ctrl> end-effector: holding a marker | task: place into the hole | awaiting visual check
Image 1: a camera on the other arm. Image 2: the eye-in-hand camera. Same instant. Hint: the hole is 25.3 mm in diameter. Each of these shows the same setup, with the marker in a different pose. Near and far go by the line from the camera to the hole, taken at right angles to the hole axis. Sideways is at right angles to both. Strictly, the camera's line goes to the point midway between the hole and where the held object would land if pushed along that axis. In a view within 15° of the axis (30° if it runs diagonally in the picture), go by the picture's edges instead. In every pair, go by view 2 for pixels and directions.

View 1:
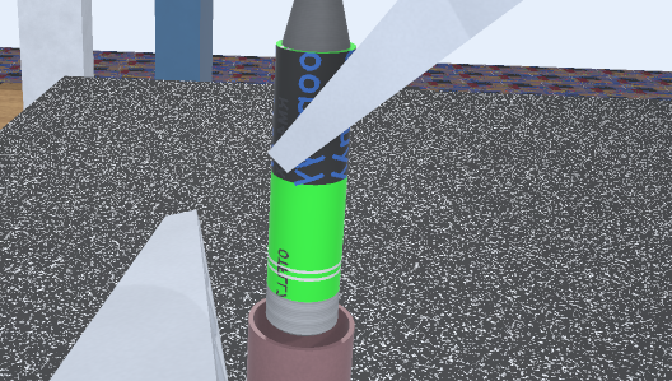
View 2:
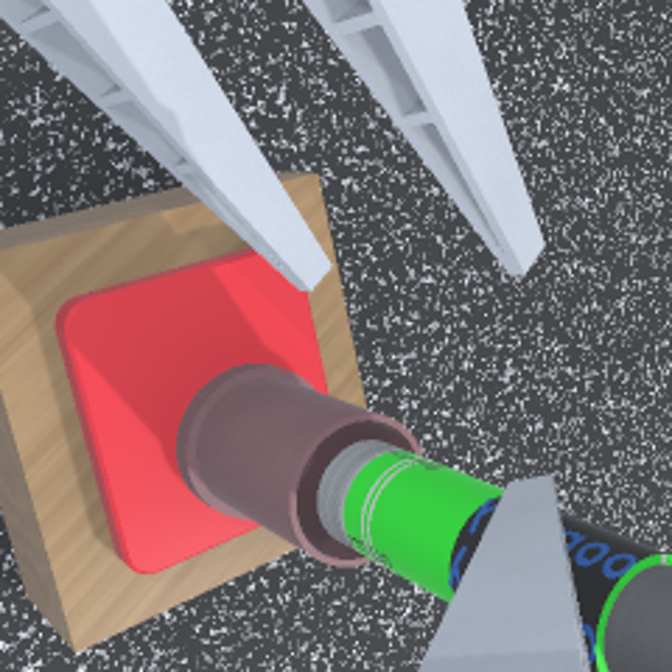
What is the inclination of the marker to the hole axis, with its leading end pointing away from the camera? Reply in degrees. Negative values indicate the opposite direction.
0
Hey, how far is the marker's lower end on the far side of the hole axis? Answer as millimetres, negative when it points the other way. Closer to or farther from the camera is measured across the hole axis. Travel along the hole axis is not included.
0.0
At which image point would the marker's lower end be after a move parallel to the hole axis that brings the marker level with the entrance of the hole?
(360, 490)
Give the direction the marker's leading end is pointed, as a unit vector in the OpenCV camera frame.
[-0.64, -0.07, 0.77]

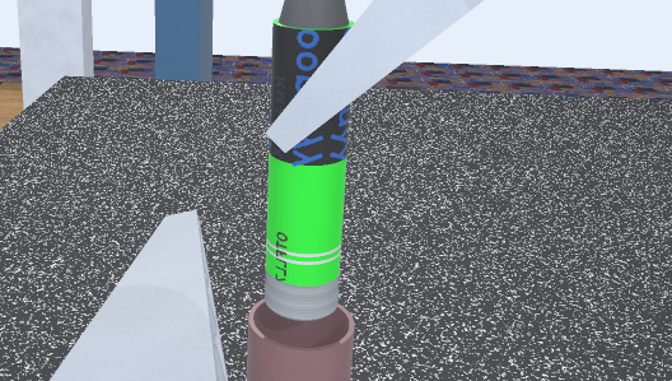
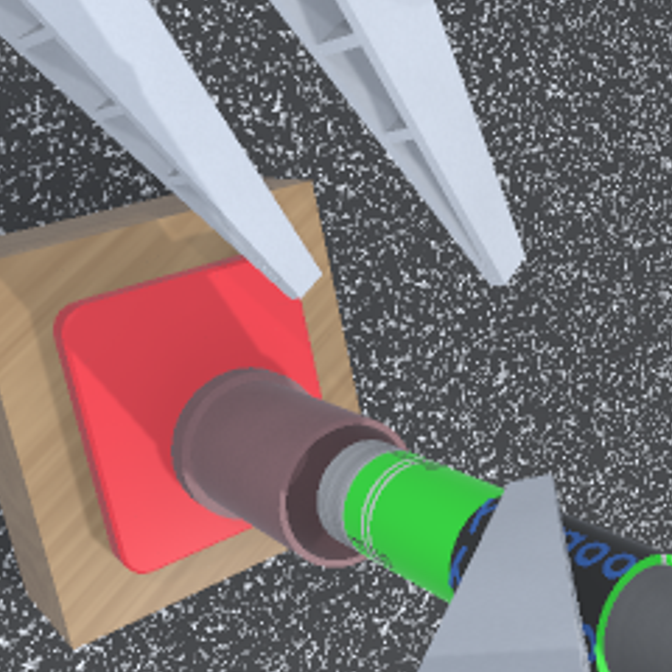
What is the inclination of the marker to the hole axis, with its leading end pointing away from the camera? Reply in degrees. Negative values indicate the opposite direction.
0
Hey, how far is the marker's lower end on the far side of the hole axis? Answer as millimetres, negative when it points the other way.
-1.7
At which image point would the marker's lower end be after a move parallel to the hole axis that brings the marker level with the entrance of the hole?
(345, 482)
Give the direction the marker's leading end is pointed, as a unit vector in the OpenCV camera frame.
[-0.64, -0.07, 0.77]

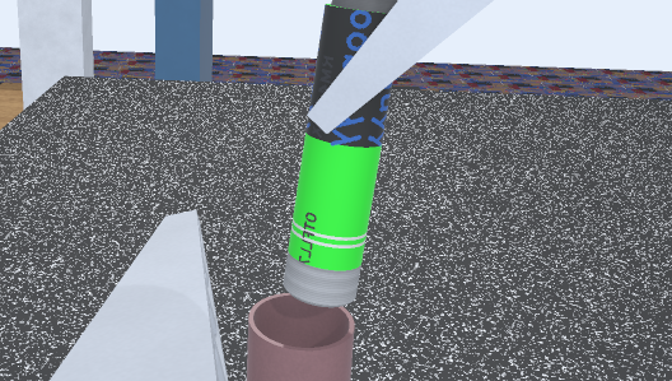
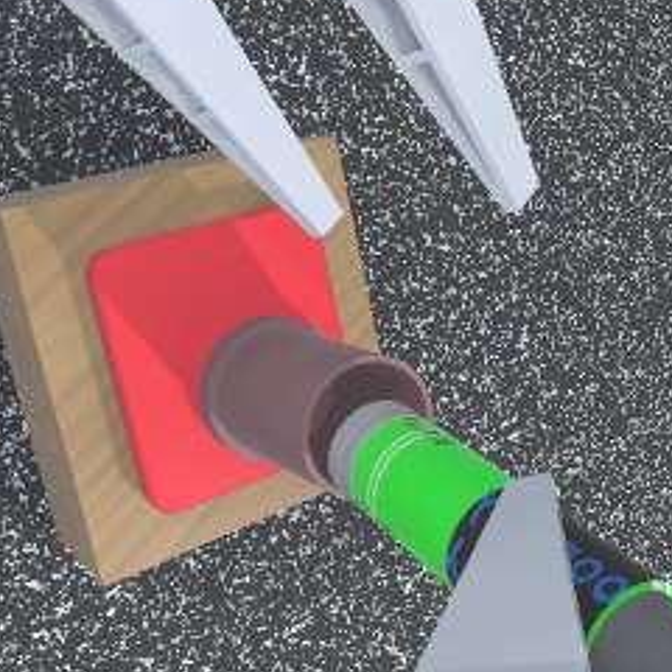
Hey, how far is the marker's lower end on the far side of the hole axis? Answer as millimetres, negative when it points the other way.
-2.8
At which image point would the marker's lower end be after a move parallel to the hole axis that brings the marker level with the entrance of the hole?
(351, 438)
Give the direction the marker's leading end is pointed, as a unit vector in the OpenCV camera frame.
[-0.58, -0.21, 0.79]

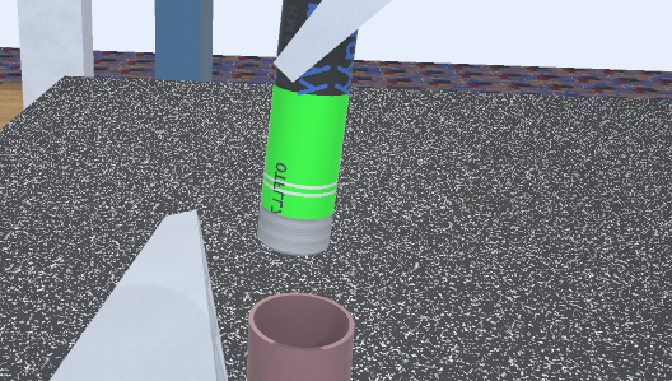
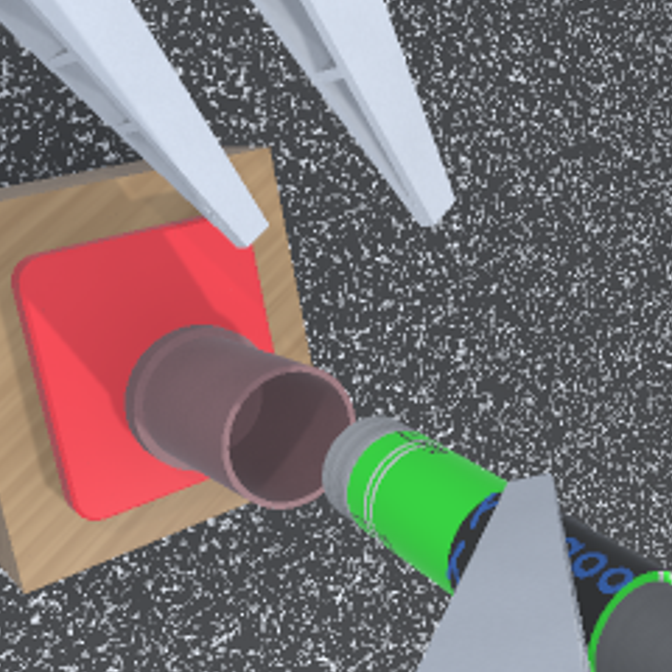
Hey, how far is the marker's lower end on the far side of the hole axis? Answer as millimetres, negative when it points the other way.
4.9
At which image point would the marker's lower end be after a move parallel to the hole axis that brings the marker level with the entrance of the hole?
(314, 441)
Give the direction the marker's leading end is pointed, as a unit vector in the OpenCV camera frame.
[-0.61, -0.16, 0.78]

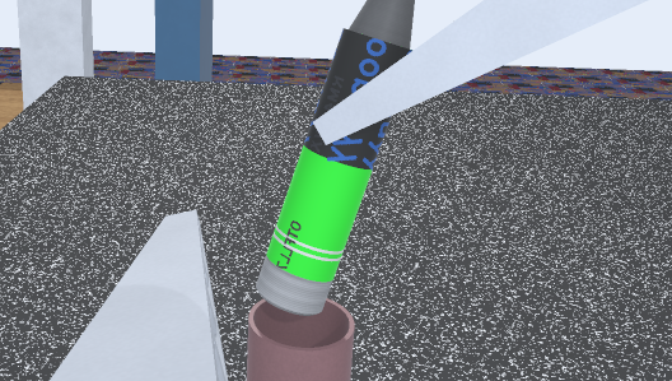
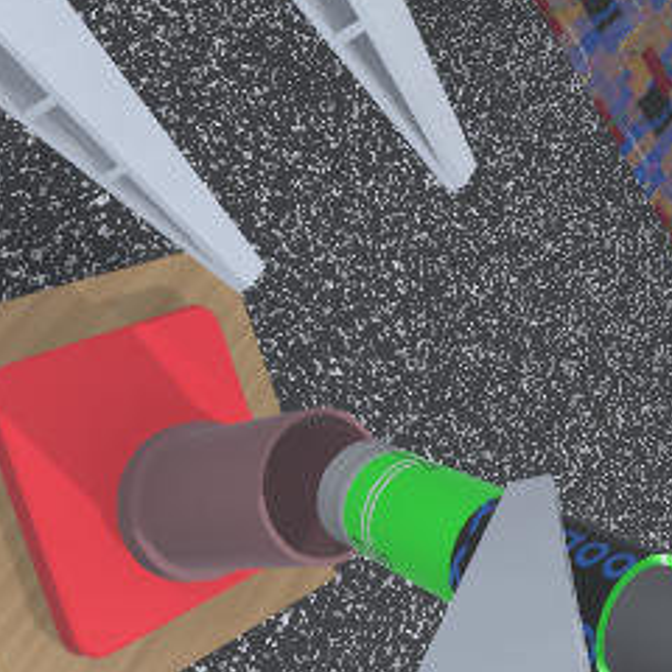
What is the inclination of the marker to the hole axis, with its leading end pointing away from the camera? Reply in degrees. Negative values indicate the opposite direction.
7
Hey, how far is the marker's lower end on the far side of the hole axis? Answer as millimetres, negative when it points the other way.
5.9
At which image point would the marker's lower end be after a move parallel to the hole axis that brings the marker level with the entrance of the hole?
(352, 491)
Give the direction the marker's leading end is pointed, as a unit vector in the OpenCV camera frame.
[-0.64, -0.07, 0.77]
